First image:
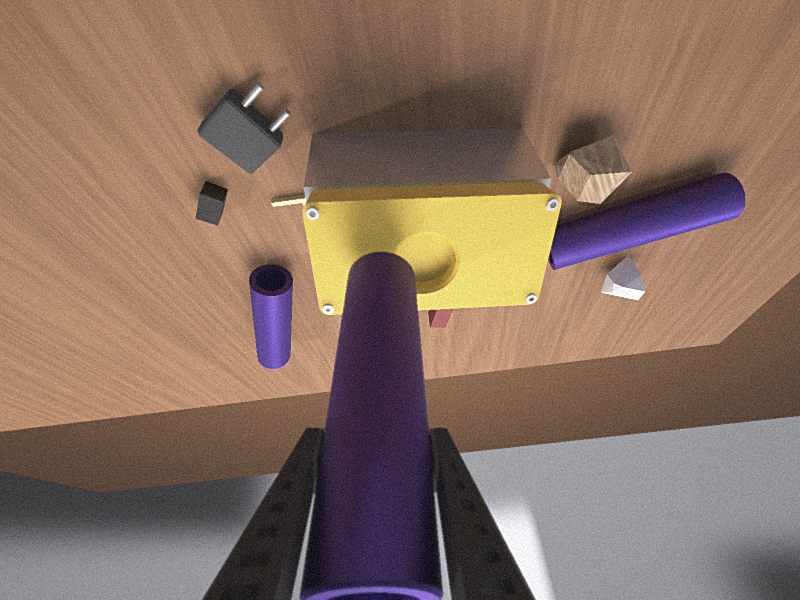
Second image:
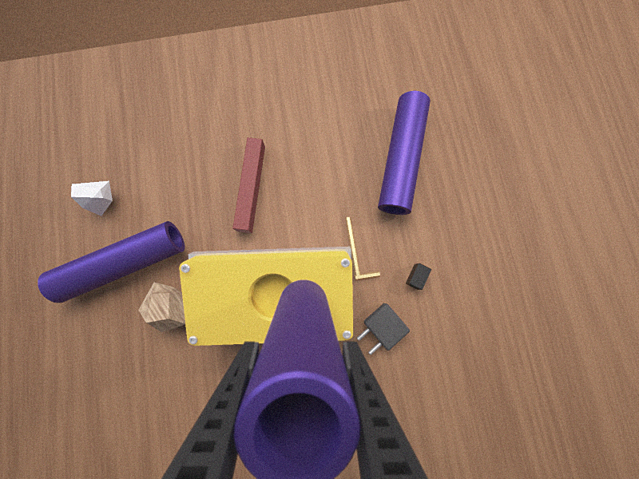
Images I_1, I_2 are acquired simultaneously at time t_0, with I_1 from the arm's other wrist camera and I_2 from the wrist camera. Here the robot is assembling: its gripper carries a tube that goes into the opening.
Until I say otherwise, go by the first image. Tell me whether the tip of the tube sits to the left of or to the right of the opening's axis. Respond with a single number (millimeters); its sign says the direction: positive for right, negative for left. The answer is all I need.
-25.4

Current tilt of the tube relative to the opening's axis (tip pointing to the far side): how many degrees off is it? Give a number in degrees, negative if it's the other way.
-5

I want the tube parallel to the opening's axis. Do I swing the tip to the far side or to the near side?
far side
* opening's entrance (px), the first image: (424, 264)
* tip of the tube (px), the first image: (381, 280)
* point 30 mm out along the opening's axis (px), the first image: (431, 292)
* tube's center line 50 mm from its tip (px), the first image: (379, 348)
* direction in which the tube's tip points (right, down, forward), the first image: [-0.03, -0.64, 0.77]
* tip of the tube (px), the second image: (303, 303)
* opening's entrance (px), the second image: (273, 297)
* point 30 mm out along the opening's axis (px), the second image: (266, 312)
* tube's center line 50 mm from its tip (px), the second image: (302, 327)
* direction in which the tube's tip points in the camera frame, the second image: [-0.05, -0.05, 1.00]
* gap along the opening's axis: 14.8 mm
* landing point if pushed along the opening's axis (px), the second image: (304, 296)
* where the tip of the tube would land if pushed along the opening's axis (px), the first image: (381, 266)

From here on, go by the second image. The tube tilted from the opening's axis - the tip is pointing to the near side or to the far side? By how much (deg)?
far side, 6 degrees

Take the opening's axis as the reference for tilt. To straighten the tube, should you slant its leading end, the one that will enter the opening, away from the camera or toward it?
toward

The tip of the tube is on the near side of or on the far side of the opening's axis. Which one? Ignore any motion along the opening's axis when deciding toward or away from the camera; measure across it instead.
near side

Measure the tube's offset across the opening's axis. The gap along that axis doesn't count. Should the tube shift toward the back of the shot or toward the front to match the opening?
Toward the back

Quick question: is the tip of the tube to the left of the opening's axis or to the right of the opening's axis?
right

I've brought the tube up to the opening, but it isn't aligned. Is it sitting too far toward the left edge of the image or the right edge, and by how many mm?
The right edge, 24.3 mm
